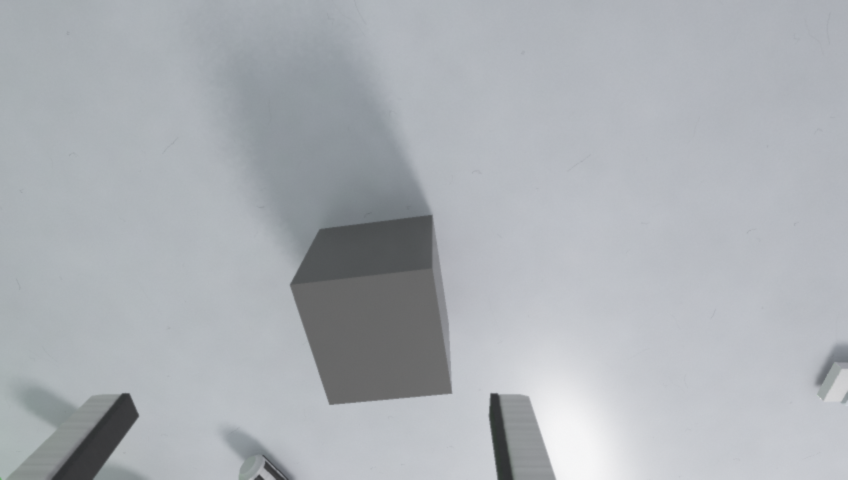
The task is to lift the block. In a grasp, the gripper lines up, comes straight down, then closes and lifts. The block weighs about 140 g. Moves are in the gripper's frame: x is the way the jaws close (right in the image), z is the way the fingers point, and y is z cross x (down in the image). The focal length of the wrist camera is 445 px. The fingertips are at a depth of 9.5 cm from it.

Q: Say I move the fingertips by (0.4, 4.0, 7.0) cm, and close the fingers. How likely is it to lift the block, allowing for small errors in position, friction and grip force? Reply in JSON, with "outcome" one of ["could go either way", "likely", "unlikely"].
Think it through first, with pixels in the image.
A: Open fingertips: (283, 339) and (475, 339)
Their height above the table: 4.4 cm
Way in: clear.
The fingers overlap it by 0.3 cm from their tips.
Width at the pads: 5.2 cm
Once gripped, the pads press on it about 5° from head-on.
Weight: about 140 g
Center of mass: (382, 307), 0.1 cm horizontally from the middle of where it's gripped
The pads can hold that.
Answer: {"outcome": "likely"}
